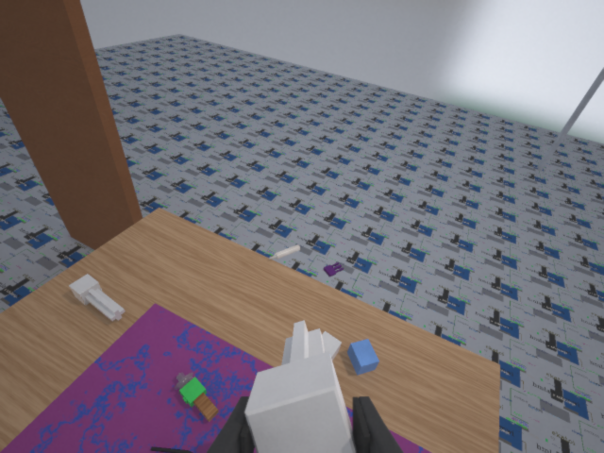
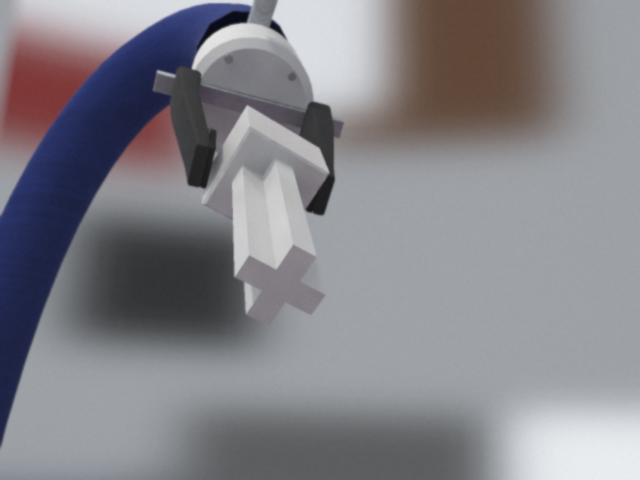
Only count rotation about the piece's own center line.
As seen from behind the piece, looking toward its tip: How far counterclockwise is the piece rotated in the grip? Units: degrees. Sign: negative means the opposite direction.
+17
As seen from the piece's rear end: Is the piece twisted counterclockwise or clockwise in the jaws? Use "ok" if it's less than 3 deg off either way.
Counterclockwise
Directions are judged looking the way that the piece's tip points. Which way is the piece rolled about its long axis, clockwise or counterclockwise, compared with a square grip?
Counterclockwise
